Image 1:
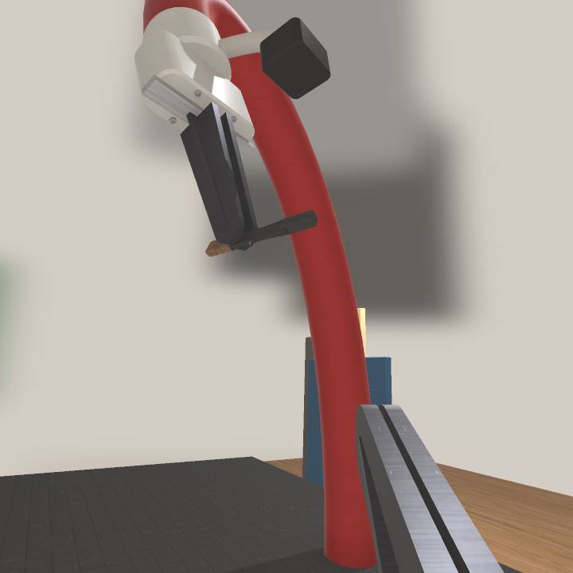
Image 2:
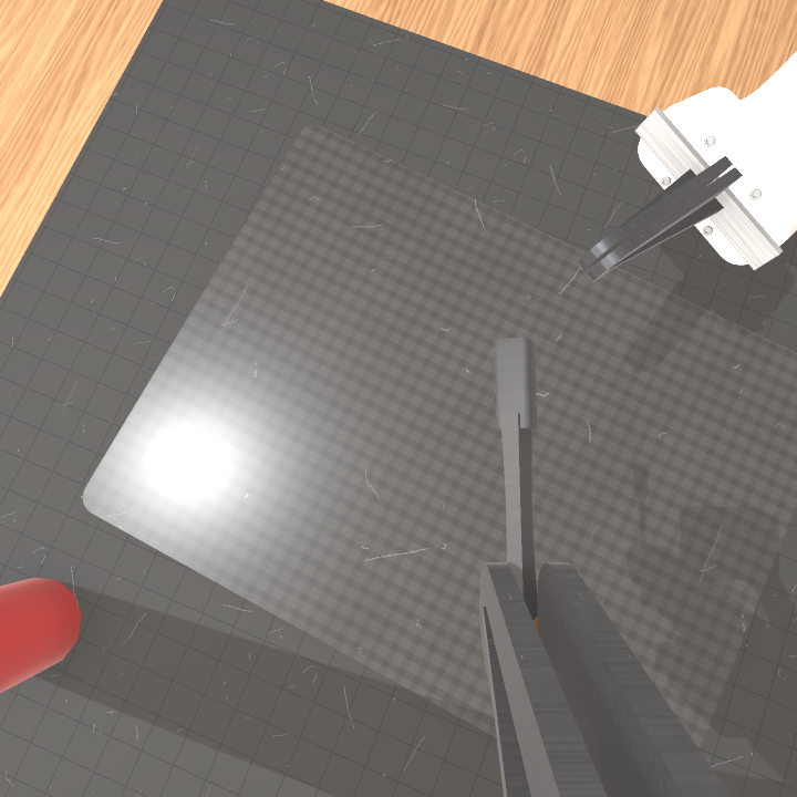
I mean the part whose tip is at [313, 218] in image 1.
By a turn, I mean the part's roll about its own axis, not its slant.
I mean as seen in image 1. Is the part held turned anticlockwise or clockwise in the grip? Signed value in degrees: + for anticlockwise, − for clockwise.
-28.5
